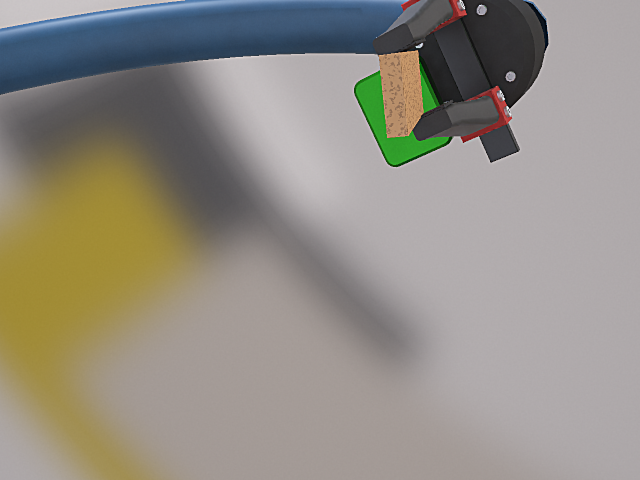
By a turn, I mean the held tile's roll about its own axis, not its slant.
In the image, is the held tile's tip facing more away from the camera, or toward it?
toward

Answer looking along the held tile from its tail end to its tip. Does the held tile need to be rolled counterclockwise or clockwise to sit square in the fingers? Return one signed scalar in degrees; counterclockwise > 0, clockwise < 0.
-19

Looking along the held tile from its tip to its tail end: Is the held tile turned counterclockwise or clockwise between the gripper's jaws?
clockwise
